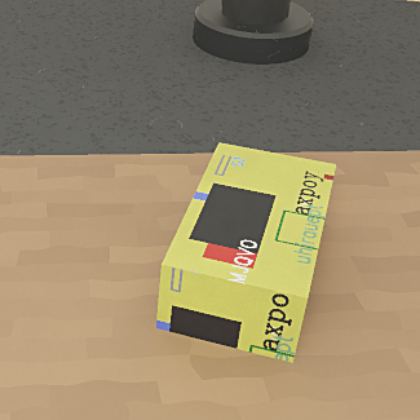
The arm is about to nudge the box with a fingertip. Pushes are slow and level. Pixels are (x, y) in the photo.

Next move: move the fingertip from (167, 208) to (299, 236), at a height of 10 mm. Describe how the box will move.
It slides, and turns clockwise by about 40° (seen from above).
